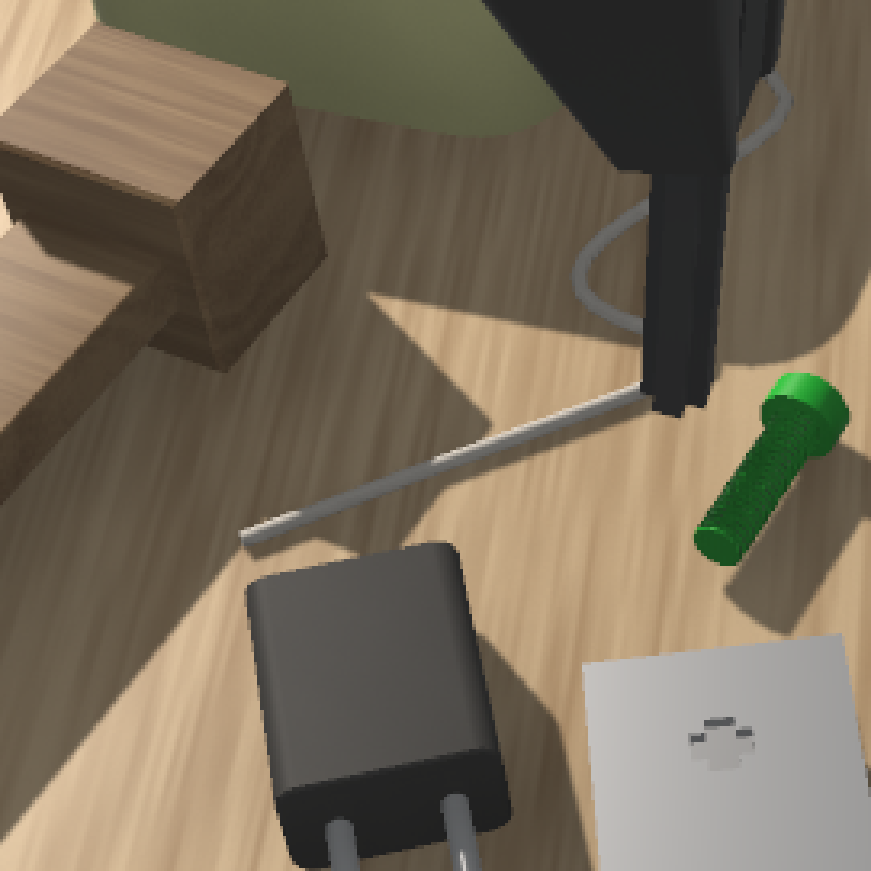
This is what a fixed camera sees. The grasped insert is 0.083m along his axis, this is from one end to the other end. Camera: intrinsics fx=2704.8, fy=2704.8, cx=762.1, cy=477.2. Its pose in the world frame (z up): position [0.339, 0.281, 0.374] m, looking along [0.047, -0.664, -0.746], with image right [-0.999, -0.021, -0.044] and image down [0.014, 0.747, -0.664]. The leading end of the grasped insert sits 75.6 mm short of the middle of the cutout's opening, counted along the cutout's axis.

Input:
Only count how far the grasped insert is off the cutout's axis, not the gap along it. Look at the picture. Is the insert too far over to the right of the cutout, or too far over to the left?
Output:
left
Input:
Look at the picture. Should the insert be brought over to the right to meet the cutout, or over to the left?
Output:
right
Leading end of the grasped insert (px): (676, 392)
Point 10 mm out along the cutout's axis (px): (718, 706)
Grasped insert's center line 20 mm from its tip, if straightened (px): (666, 292)
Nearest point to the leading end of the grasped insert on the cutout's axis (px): (692, 426)
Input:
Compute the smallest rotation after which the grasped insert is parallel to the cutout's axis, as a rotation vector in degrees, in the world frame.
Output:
[4, 7, 0]
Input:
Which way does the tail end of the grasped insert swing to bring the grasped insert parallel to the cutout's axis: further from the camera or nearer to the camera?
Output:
Further
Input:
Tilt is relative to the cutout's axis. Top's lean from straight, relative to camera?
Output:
5° toward the camera.
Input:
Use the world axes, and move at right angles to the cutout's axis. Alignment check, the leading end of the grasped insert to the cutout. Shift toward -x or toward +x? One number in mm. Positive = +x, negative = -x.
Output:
-2.6
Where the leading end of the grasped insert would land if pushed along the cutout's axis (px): (707, 711)
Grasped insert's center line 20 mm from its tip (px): (682, 300)
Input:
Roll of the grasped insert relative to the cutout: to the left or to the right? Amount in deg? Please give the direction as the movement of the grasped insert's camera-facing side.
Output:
21° left
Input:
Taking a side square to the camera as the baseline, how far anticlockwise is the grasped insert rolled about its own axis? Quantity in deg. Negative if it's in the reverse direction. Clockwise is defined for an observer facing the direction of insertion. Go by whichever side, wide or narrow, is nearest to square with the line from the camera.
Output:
-13
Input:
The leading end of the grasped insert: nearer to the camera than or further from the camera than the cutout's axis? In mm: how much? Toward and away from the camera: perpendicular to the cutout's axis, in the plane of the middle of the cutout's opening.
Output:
6.7 mm further
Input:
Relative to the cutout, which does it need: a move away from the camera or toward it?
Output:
toward
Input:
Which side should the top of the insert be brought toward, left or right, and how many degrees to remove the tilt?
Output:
Left, 6°
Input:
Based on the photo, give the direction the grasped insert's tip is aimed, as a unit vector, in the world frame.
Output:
[0.11, -0.07, -0.99]
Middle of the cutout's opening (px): (722, 743)
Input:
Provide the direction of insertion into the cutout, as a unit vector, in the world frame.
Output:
[0.00, 0.00, -1.00]
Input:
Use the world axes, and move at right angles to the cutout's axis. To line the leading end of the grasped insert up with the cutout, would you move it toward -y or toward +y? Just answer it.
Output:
+y
